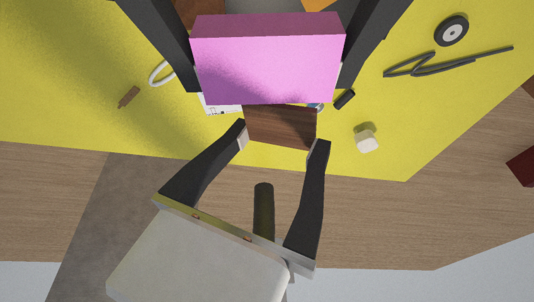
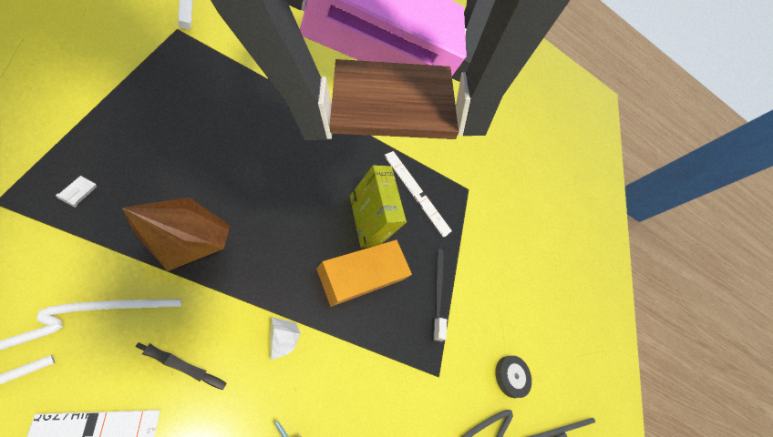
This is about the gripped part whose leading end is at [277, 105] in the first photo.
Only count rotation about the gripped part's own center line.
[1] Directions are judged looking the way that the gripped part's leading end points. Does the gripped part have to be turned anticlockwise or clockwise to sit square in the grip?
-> anticlockwise

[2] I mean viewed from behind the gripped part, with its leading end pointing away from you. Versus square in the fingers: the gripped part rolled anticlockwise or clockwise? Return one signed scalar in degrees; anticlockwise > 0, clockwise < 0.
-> -6

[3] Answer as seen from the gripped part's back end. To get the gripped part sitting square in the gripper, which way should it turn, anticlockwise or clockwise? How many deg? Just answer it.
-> 6 degrees anticlockwise
